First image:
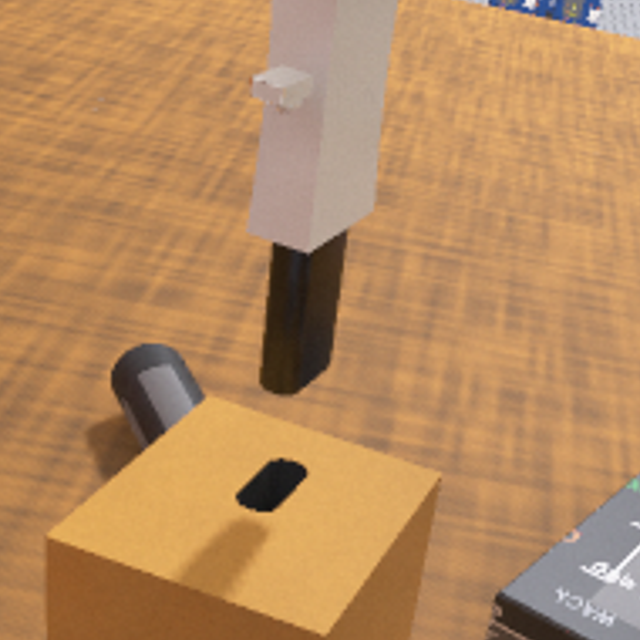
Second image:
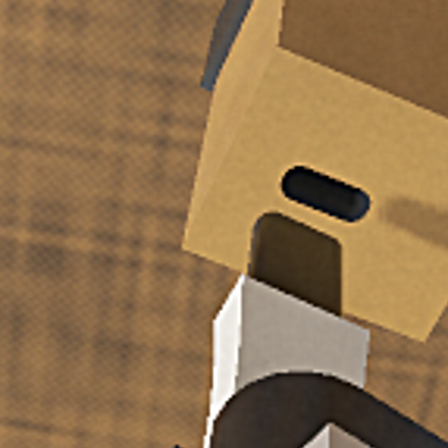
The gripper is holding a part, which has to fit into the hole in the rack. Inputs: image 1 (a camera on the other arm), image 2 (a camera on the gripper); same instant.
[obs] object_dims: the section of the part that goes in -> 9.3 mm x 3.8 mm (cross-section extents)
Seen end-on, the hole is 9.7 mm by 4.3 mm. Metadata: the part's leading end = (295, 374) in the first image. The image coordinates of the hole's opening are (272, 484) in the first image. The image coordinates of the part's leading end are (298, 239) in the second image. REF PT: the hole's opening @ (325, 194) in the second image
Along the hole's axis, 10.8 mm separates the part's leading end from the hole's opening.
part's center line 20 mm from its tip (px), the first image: (319, 164)
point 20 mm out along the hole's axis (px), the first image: (293, 292)
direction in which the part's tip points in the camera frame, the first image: [-0.20, 0.81, 0.56]
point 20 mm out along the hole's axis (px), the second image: (321, 300)
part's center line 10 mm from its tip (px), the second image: (294, 295)
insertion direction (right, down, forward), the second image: [0.01, -0.44, 0.90]
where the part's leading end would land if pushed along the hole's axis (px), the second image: (302, 185)
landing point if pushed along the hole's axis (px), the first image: (284, 471)

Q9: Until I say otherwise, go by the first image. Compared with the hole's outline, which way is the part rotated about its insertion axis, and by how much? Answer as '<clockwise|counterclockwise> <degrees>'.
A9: clockwise 3

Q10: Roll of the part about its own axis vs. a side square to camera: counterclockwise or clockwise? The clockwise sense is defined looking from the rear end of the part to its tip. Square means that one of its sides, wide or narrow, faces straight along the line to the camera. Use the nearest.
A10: clockwise

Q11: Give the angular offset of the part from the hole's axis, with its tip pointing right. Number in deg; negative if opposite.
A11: 0

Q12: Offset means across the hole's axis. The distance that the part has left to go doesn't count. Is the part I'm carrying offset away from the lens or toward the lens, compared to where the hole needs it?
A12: It's offset away from the lens.

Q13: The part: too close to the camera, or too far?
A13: Too far

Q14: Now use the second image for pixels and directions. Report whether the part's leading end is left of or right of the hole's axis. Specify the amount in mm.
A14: 2.5 mm left

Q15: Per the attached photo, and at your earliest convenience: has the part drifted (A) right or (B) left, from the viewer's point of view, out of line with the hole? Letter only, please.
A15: B

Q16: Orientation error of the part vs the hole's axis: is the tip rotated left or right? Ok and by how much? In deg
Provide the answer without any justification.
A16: 0°
